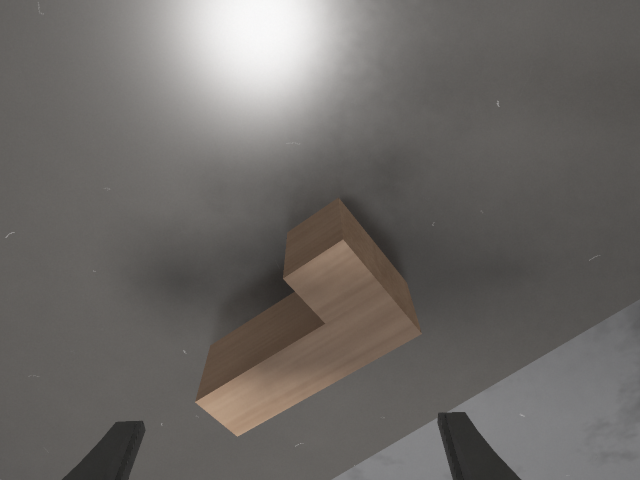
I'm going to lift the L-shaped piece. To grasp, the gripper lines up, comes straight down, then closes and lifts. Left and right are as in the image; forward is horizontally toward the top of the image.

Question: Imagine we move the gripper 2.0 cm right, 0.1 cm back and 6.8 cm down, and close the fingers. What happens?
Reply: It's held firmly, and lifts cleanly.

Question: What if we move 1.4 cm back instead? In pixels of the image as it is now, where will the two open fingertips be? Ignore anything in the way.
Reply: (153, 456) and (433, 448)

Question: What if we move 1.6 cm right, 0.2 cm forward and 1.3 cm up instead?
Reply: (188, 460) and (508, 451)
